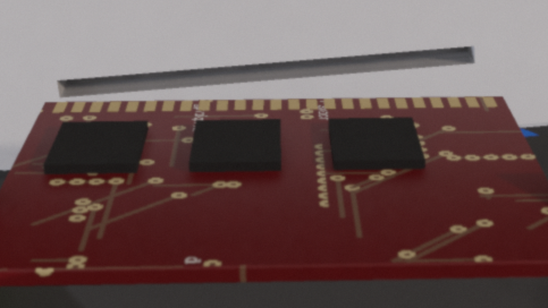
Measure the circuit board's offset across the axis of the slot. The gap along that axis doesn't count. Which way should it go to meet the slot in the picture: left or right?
Left
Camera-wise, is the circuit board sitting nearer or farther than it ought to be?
nearer
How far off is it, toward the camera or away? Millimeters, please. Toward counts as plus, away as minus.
+0.7 mm
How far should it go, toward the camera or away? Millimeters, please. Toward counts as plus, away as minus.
-0.7 mm
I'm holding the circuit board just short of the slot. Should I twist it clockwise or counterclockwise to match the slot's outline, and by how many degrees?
Counterclockwise, 4 degrees.
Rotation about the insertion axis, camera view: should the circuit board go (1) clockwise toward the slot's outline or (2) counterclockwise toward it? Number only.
2
